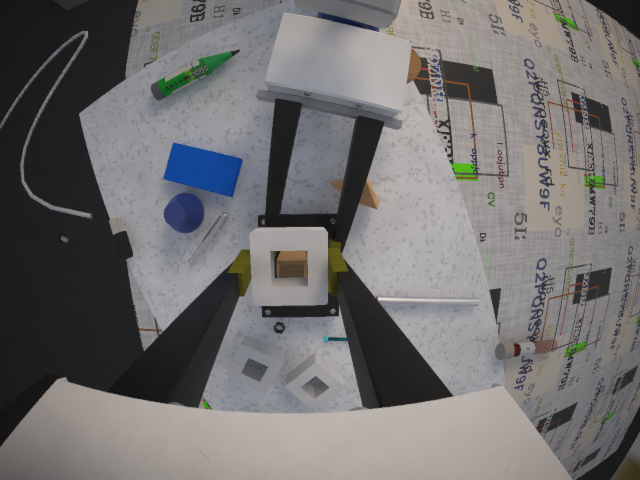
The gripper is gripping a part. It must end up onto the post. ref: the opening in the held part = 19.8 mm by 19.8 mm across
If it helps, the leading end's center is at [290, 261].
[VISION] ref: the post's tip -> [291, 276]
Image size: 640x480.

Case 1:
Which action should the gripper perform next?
Shift the part 10 mm toward the bottom of the picture. Then slide it straight on.
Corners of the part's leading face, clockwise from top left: [255, 227], [325, 226], [325, 294], [258, 294]
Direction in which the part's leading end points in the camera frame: [-0.04, -0.12, 0.99]
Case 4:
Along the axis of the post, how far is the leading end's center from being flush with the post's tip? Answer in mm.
Can't tell exactly when looking along the axis: roughly 0 to 18 mm. A side view would settle it.
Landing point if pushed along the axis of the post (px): [290, 260]
